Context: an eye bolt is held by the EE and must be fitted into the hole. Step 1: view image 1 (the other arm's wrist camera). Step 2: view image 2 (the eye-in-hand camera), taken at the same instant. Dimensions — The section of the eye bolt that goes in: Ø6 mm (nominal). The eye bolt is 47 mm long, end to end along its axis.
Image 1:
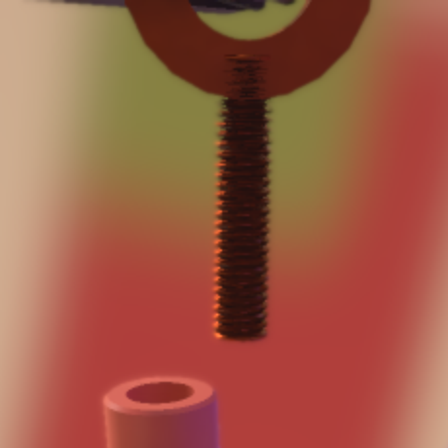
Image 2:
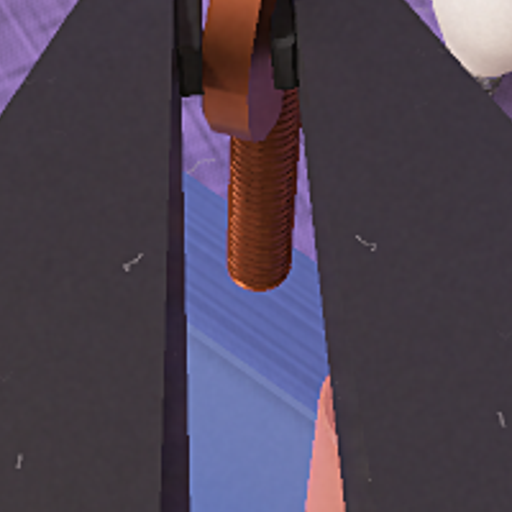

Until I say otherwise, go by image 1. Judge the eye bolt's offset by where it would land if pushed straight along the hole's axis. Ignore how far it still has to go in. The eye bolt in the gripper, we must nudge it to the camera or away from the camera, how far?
To the camera, 14.3 mm.
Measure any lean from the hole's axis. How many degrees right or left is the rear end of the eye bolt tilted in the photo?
3° right.
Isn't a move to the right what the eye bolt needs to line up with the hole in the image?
No
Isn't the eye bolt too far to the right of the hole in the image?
Yes
